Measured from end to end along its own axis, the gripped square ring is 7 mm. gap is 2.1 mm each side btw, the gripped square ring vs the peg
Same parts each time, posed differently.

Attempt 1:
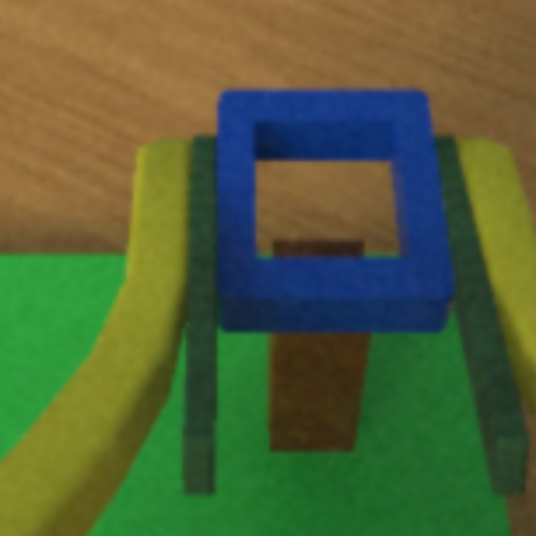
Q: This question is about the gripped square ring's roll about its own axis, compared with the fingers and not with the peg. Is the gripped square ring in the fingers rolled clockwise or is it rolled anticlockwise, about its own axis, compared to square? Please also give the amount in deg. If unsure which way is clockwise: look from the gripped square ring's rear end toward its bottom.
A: 0°
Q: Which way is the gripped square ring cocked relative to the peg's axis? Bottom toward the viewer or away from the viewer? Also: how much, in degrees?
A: 0°
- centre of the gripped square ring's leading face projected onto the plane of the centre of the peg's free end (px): (320, 284)

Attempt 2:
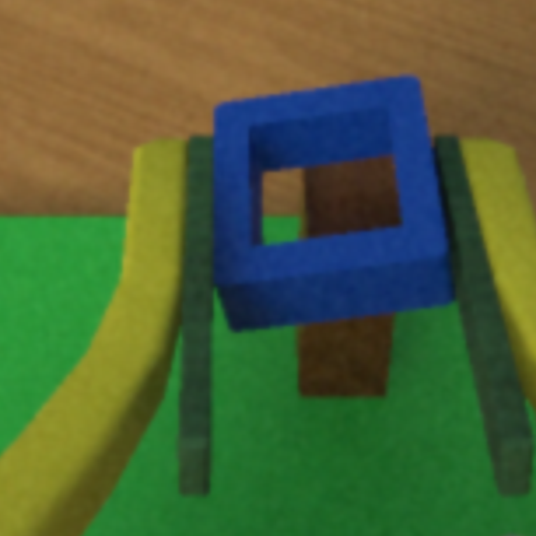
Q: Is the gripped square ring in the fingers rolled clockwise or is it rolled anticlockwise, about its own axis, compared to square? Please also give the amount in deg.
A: 0°
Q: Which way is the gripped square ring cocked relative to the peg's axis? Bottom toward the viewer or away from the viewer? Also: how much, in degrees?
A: 0°
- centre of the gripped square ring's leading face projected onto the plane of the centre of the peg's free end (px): (332, 248)

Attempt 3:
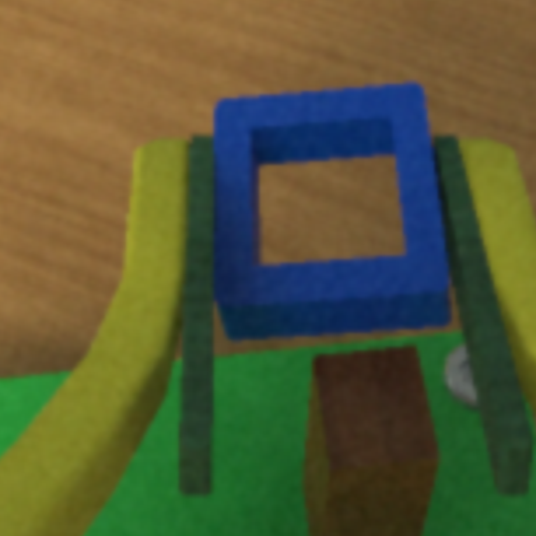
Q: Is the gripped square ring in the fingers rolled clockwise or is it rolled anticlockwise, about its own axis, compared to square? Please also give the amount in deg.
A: 0°
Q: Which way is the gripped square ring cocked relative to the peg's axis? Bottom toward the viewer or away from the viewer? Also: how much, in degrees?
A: 2° away
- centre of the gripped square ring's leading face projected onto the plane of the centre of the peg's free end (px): (330, 235)

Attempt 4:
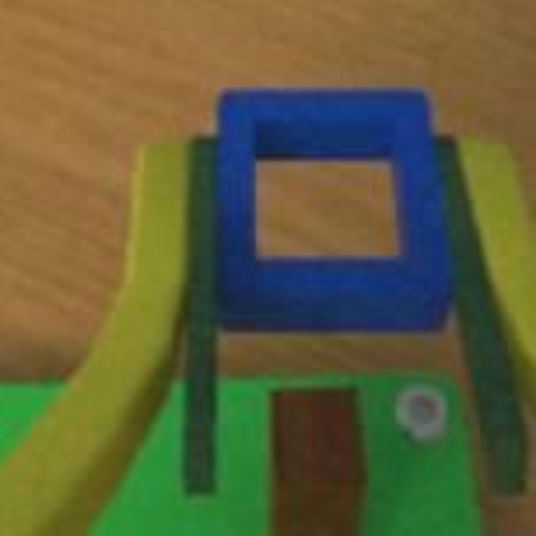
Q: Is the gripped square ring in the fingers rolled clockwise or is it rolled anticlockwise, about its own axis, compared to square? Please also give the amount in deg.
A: 0°
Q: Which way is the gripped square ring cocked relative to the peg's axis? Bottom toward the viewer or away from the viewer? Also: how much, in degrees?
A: 0°
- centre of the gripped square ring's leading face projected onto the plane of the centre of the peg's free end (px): (313, 365)
